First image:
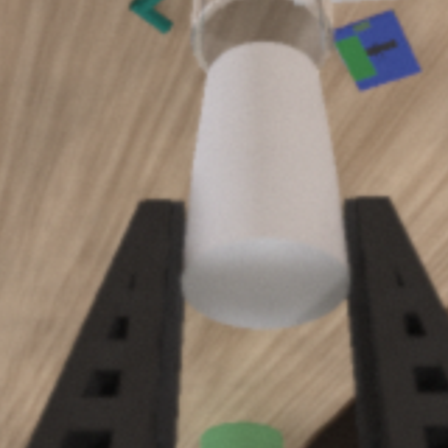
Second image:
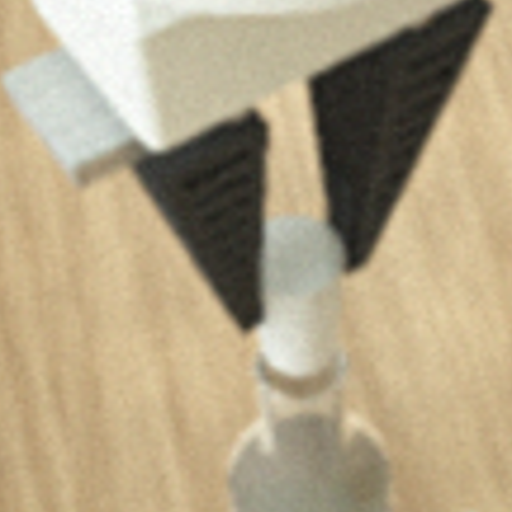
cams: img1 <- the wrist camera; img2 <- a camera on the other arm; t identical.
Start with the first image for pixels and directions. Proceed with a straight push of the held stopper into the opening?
Yes. It's lined up and straight, so guide it straight in.
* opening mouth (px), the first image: (262, 44)
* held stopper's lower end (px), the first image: (263, 83)
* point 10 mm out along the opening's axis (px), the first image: (263, 88)
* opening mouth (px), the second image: (301, 362)
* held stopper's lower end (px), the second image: (299, 343)
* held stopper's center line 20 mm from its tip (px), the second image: (296, 296)
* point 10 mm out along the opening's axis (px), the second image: (299, 341)
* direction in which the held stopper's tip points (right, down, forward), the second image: [0.00, 0.45, 0.89]
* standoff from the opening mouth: 8.9 mm
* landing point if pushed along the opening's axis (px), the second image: (301, 362)
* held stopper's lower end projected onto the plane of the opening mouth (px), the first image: (262, 44)
